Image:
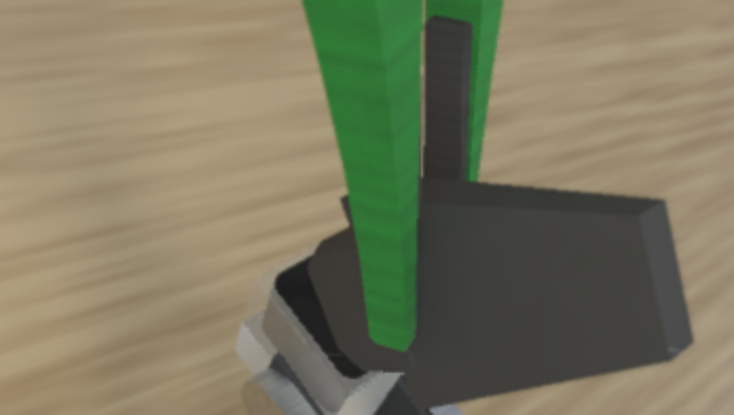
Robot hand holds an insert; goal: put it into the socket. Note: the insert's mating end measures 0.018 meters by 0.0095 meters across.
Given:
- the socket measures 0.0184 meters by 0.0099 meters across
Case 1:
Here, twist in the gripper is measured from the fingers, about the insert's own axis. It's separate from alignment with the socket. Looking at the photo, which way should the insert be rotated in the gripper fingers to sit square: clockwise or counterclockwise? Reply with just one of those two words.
counterclockwise
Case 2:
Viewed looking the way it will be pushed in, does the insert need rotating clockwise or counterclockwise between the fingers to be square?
counterclockwise
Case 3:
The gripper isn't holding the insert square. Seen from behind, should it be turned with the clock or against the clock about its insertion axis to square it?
It should be turned against the clock.
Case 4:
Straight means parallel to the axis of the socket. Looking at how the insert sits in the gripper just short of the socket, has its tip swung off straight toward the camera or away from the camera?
Its tip has swung 11.6° away from the camera.
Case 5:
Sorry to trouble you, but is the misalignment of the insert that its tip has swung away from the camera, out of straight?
Yes
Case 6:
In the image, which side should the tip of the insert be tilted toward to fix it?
Right
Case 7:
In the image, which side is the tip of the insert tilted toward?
Left
